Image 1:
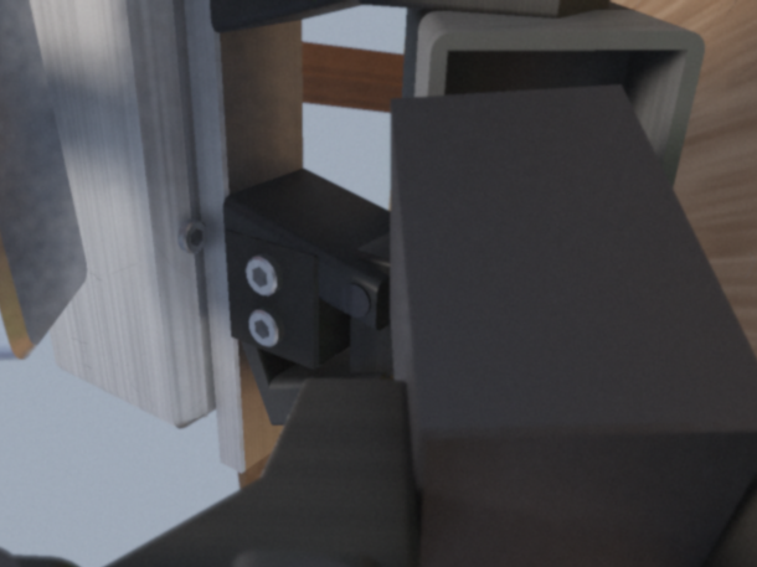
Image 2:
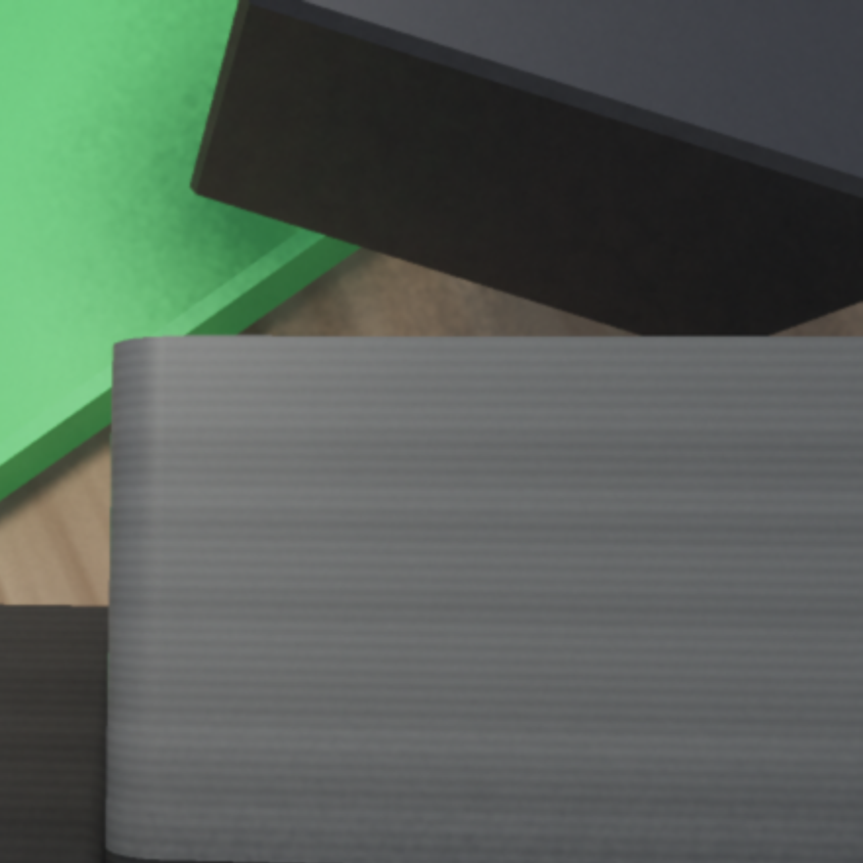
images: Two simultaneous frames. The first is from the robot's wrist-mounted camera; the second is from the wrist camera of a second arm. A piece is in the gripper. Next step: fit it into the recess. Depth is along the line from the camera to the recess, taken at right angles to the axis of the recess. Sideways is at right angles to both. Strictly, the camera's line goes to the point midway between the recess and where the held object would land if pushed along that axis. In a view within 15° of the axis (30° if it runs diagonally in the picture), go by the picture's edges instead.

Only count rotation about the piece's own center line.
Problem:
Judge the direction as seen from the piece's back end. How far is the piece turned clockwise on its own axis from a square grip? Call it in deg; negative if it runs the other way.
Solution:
-3

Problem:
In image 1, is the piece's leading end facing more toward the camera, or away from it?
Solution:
away

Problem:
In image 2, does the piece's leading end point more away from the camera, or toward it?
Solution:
toward
